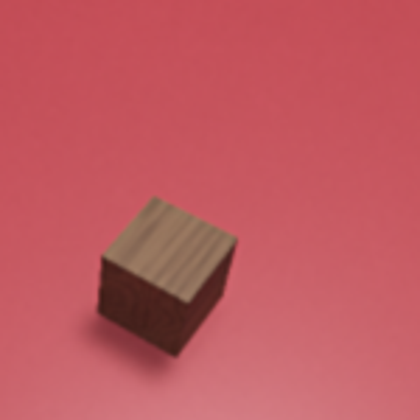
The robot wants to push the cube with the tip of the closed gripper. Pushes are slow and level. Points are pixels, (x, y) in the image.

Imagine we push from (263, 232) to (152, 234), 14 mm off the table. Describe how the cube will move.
It slides, and turns counterclockwise by about 30° (seen from above).
